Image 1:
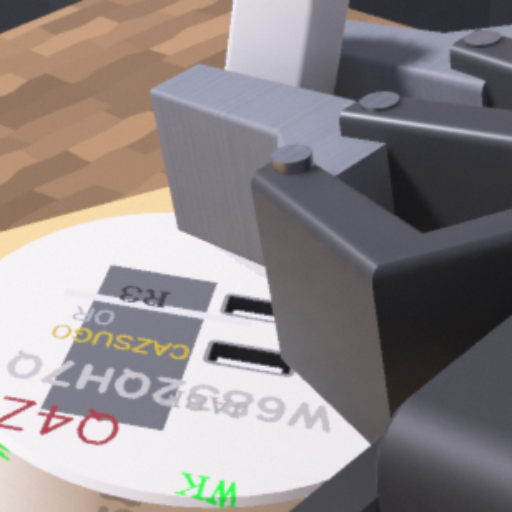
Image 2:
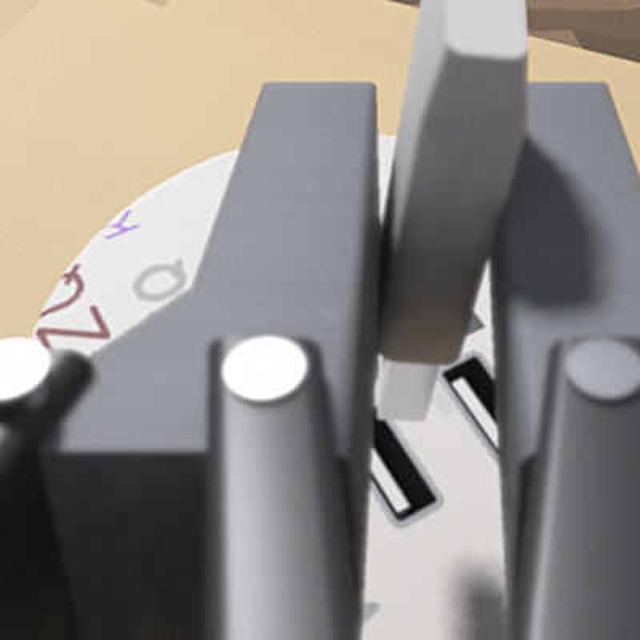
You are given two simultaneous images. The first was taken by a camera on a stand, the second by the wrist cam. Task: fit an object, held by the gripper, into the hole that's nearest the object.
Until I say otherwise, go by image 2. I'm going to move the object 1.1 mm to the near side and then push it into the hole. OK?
No. Swing the object's tail end 2 degrees to the far side, pivoting on its tip. Turn it 33 degrees counterclockwise, as seen from its tail end. Then make that move, and push it straight in.
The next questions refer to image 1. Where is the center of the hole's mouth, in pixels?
(250, 358)
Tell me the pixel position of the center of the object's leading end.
(253, 260)
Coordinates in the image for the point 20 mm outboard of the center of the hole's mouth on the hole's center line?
(262, 243)
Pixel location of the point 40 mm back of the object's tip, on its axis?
(290, 3)
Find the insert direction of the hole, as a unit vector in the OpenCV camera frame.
[-0.09, 0.85, 0.51]
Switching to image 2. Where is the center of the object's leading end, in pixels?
(402, 363)
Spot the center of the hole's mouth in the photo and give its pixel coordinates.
(387, 462)
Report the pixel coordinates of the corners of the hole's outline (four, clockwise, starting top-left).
(337, 424), (376, 405), (438, 501), (398, 523)
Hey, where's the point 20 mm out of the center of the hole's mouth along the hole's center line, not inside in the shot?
(409, 354)
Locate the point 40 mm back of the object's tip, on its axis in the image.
(466, 81)
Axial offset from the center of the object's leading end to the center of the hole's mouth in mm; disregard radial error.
16.7 mm
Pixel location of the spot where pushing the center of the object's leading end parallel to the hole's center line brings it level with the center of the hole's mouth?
(384, 452)
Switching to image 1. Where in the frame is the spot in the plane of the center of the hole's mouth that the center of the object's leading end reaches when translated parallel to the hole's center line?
(243, 355)
